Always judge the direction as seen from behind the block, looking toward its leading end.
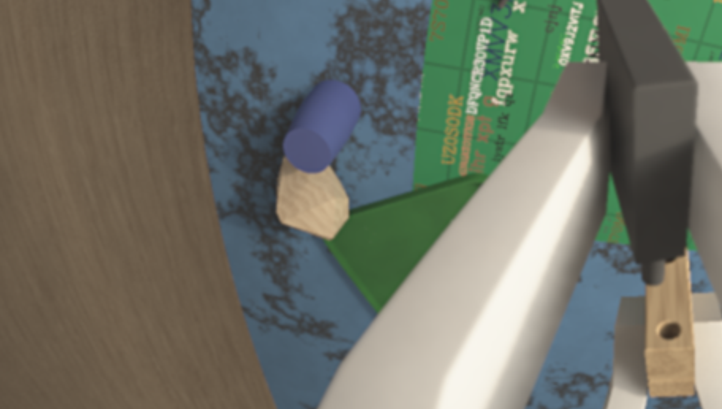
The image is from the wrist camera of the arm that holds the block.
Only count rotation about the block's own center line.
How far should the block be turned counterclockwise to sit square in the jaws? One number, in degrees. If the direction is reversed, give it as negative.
-12.7

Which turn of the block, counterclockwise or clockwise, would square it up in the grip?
Clockwise
